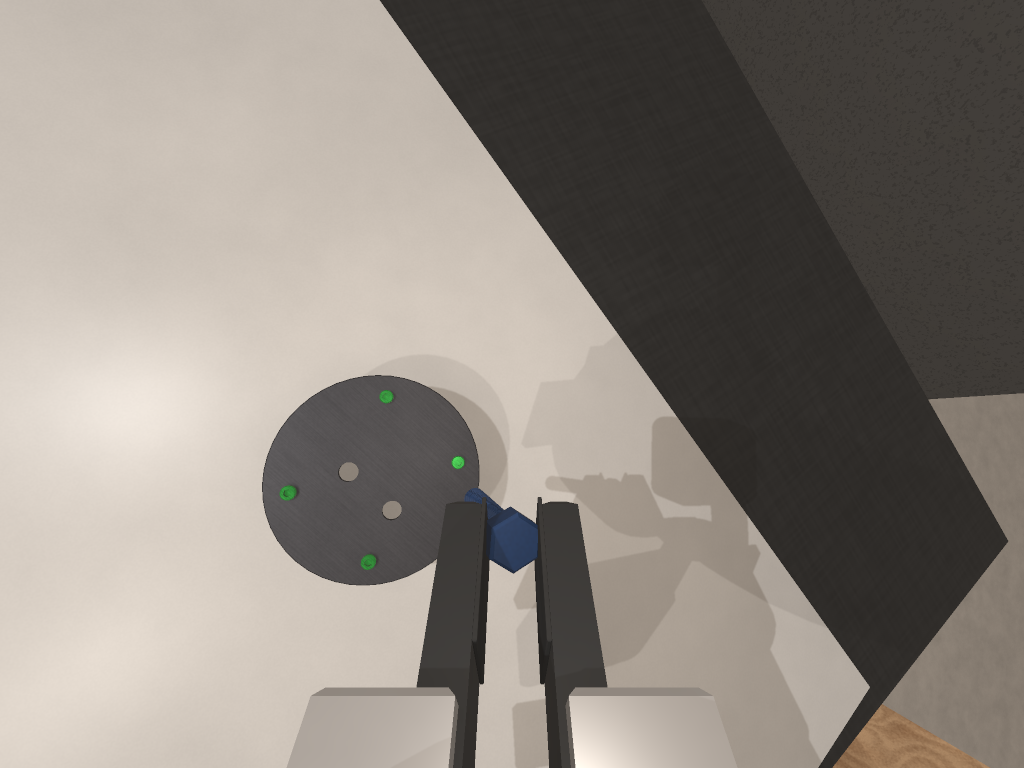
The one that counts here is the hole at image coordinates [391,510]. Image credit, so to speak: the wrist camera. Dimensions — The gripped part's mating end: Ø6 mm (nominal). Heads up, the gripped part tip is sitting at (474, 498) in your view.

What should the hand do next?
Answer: Swing the gripped part's back end 4° left and 3° toward the top of the picture, pivoting on its leading end. Shift the gripped part 23.5 mm left and 8.6 mm toward the bottom of the picture. Then guide it straight in.
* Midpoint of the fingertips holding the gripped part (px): (512, 526)
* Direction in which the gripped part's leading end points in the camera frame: [-0.30, 0.07, 0.95]
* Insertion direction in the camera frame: [-0.24, 0.12, 0.96]
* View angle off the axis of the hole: 11°
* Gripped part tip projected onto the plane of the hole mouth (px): (461, 482)
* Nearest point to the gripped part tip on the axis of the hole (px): (382, 537)
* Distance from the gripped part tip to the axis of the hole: 25.0 mm
